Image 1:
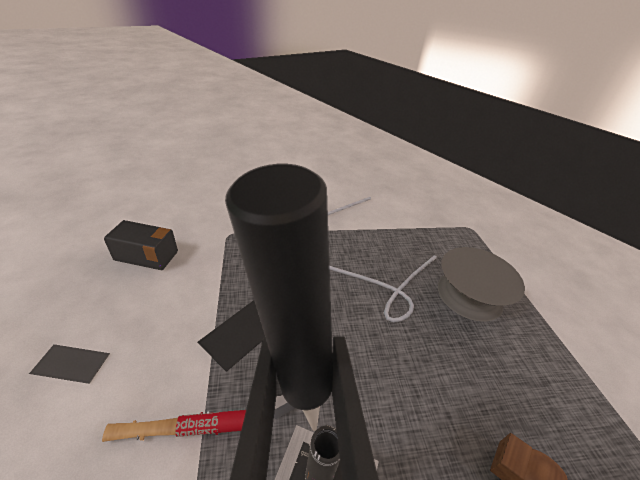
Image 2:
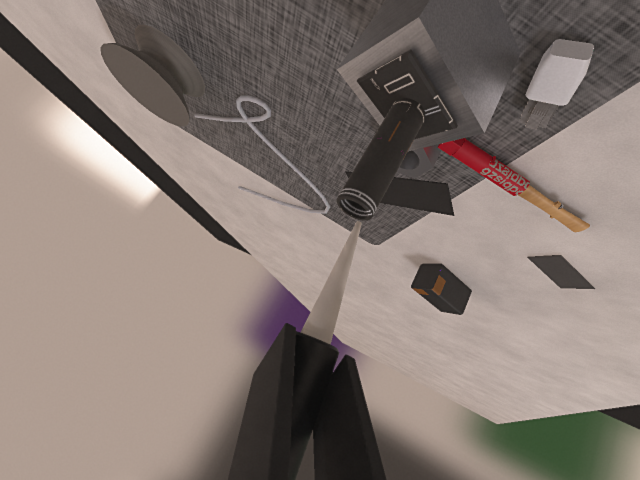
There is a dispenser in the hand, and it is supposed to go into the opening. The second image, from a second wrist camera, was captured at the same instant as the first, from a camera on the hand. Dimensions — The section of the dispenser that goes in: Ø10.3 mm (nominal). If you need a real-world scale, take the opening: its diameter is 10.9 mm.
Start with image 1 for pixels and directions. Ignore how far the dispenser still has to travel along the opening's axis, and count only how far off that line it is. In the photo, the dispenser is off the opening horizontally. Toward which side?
The left side
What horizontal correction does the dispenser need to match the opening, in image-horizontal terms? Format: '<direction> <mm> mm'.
right 6.6 mm
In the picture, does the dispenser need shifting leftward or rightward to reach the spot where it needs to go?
It needs shifting rightward.
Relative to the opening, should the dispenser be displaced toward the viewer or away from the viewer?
Toward the viewer
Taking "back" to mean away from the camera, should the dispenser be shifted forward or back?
forward
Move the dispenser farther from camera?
No
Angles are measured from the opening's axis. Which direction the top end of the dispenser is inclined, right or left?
It is inclined to the left.
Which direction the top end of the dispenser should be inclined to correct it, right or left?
It should be inclined to the right.
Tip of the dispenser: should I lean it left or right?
Left.
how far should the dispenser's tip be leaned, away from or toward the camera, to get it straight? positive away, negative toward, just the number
-5°
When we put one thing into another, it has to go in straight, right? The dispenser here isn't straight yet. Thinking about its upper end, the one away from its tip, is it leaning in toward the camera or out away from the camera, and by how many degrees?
In toward the camera, 5 degrees.
